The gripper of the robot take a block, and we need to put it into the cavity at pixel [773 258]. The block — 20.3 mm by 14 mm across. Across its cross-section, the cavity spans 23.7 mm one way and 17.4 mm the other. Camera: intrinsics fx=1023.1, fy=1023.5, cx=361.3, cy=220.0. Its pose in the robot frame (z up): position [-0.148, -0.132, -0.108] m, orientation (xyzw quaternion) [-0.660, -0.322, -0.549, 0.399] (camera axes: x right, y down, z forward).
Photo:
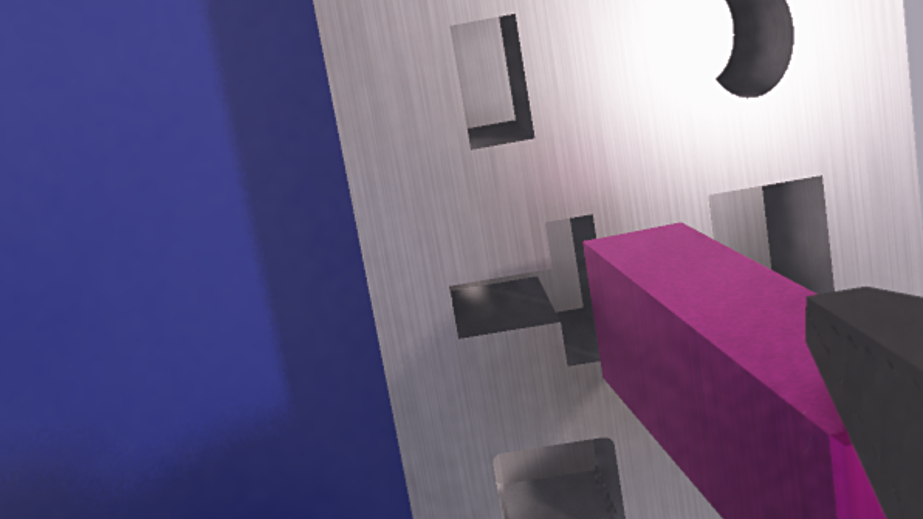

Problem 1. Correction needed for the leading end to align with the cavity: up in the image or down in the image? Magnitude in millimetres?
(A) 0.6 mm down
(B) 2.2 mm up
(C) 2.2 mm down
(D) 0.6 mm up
B

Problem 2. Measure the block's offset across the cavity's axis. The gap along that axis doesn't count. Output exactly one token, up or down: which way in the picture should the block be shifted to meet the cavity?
up

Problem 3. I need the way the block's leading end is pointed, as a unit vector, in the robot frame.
[0.28, 0.95, -0.10]

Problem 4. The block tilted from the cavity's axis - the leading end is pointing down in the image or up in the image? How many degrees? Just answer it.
0°

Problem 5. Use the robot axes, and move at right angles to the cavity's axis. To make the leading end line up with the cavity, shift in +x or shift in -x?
+x

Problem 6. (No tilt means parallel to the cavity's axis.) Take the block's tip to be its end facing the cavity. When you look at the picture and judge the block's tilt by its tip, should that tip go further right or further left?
The tip should go further right.

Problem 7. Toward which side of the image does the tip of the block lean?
Left

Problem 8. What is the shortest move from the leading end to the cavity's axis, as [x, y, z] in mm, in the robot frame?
[2.2, -0.7, 24.2]
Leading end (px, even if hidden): (639, 299)
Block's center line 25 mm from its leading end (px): (709, 357)
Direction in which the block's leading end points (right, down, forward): [-0.06, -0.19, 0.98]
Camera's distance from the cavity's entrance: 17.2 cm
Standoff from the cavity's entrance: 16.7 mm
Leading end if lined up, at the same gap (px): (815, 286)
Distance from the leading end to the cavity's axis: 24.3 mm
